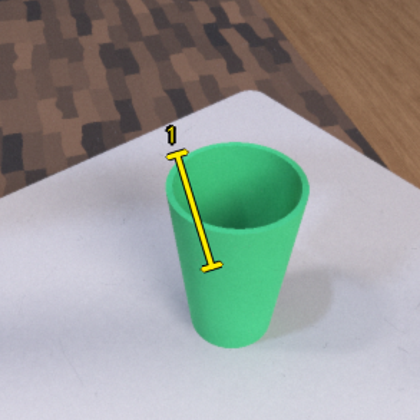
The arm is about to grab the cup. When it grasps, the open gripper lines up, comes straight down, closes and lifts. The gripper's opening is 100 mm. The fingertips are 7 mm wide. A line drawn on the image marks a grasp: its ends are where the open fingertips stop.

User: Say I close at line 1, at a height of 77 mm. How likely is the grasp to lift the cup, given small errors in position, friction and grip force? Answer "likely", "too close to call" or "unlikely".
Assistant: unlikely
